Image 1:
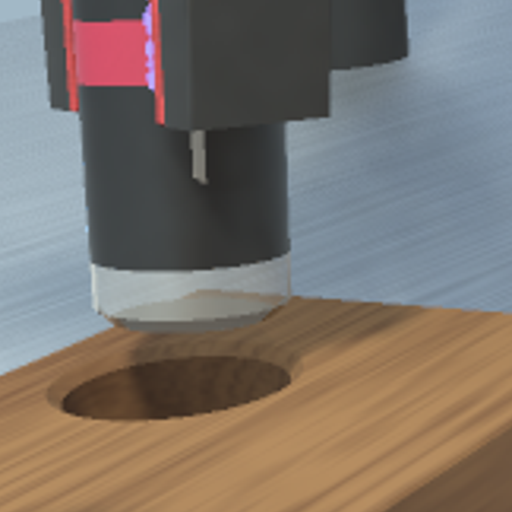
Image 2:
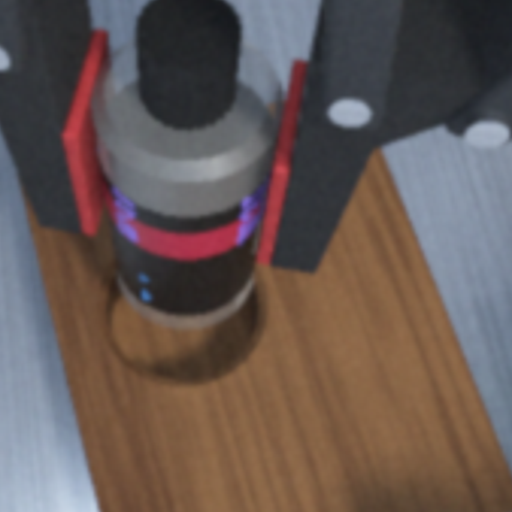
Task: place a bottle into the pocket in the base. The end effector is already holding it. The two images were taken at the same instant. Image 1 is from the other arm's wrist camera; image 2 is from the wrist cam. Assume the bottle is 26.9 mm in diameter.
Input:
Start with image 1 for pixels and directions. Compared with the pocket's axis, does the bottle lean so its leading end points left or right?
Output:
left

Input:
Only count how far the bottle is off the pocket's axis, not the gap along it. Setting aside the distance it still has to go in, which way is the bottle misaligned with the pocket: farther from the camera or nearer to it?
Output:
Farther

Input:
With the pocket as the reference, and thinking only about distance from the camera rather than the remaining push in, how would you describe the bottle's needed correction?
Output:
Closer to the camera

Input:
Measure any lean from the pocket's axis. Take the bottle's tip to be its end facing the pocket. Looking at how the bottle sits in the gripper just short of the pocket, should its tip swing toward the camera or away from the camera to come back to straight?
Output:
Its tip should swing 3° away from the camera.

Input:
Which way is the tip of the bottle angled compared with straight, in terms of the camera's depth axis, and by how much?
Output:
Toward the camera, 3°

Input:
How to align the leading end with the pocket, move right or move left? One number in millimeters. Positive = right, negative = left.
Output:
-4
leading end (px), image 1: (193, 314)
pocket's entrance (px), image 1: (174, 378)
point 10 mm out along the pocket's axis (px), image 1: (165, 306)
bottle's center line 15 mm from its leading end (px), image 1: (187, 203)
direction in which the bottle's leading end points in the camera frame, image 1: [0.05, 0.96, 0.29]
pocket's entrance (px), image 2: (182, 303)
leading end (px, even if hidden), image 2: (185, 270)
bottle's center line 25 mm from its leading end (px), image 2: (186, 205)
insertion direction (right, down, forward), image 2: [-0.01, 0.32, 0.95]
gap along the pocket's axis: 8 mm
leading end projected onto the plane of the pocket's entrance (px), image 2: (184, 284)
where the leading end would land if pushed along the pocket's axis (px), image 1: (199, 371)
